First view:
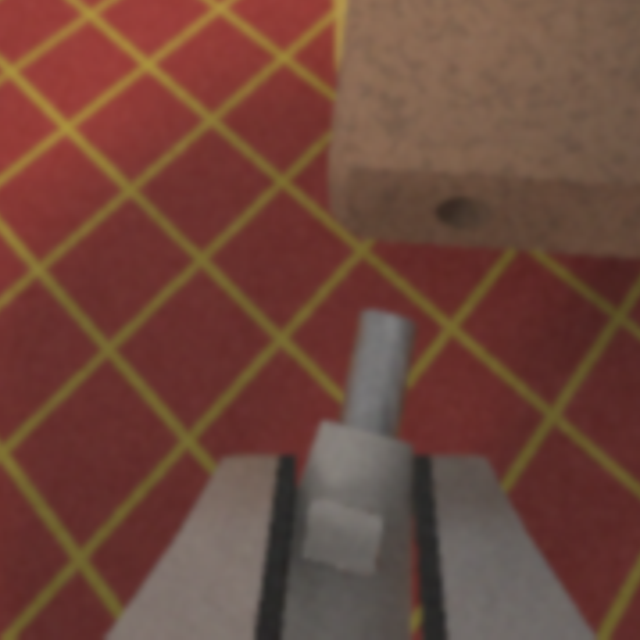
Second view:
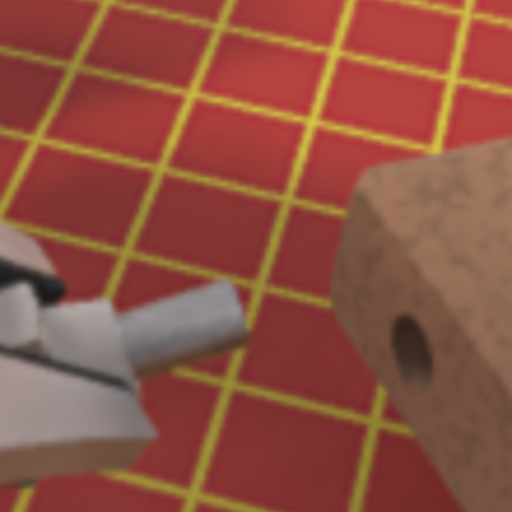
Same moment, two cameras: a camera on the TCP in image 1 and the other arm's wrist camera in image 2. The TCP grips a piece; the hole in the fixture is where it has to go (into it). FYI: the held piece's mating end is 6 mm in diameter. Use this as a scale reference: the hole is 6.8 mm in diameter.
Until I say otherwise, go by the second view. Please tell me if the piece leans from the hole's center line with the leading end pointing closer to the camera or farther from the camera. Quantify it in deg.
Closer, 20°
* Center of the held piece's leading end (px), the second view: (240, 311)
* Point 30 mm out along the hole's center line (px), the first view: (465, 529)
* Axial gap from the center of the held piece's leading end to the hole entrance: 12.6 mm
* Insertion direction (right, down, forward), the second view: [0.93, -0.21, 0.30]
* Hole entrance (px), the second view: (411, 352)

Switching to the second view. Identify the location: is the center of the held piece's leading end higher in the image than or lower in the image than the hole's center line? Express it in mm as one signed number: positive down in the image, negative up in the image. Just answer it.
-6.8

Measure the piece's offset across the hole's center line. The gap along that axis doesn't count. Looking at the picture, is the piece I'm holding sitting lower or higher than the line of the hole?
higher
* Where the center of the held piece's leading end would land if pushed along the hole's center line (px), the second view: (370, 281)
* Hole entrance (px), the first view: (465, 213)

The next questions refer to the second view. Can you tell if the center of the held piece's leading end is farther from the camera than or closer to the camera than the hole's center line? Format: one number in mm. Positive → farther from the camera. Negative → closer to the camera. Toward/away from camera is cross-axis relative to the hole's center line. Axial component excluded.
+4.1

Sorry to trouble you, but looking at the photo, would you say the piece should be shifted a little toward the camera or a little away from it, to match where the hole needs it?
toward
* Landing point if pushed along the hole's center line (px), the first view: (395, 203)
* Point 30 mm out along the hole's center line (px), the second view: (81, 435)
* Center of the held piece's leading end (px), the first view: (389, 318)
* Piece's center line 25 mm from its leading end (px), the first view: (332, 624)
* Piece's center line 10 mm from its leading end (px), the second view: (128, 348)

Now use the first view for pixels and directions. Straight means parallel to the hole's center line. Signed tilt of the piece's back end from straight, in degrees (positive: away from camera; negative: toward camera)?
+18°

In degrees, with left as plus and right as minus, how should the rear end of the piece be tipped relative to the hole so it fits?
-9°

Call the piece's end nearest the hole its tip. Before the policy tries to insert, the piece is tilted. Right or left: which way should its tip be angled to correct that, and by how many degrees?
Left, 9 degrees
